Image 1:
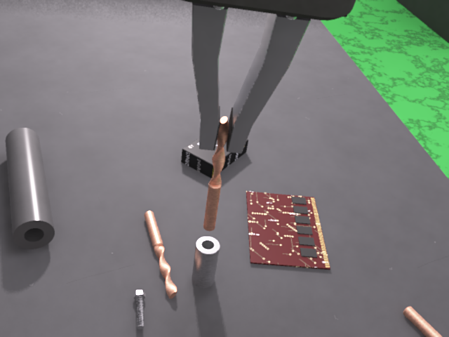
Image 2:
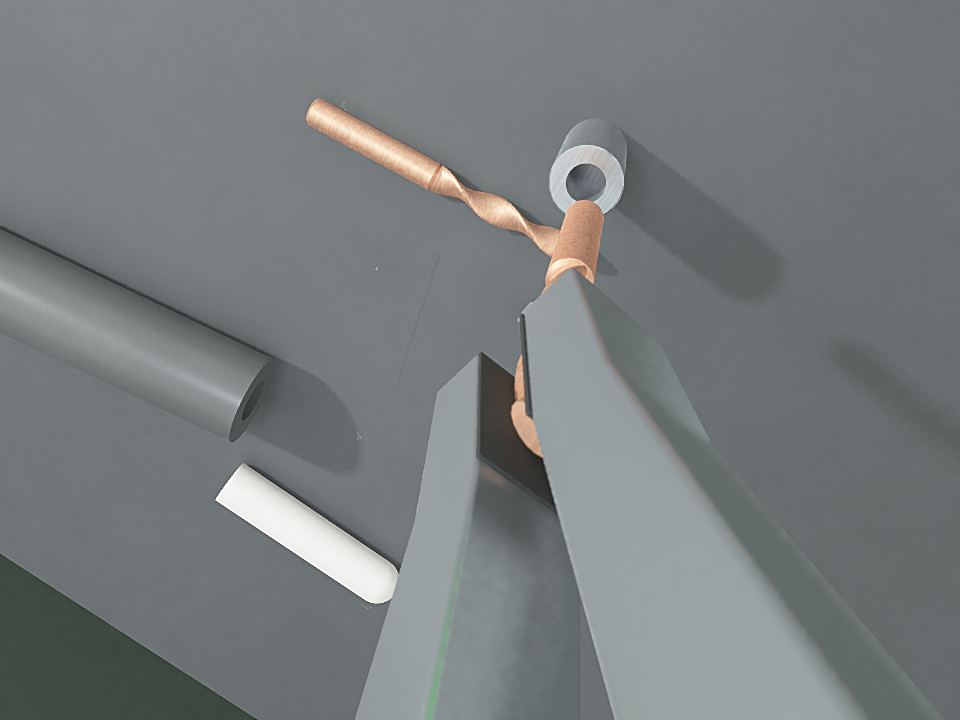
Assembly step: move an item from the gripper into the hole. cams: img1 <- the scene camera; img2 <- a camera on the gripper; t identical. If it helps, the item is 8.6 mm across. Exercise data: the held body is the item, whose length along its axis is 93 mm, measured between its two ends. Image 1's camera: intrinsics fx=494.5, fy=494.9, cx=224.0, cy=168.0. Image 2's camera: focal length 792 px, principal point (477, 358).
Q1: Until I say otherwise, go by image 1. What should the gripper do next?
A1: Move the item 0.9 mm right and 2.9 mm farther from the camera. Then push it straight in.
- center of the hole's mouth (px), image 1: (207, 244)
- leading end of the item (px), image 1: (209, 227)
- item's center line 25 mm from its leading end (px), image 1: (212, 202)
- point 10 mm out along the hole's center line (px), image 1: (209, 235)
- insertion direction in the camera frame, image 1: [-0.12, 0.79, 0.60]
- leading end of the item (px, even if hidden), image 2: (584, 217)
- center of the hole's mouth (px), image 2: (585, 183)
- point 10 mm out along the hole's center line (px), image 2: (583, 193)
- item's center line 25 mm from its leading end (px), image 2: (576, 252)
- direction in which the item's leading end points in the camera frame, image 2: [0.19, -0.43, 0.88]
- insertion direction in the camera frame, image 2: [0.19, -0.43, 0.88]
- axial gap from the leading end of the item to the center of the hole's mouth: 20.6 mm
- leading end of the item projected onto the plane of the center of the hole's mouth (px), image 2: (590, 195)
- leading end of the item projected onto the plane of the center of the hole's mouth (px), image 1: (206, 247)
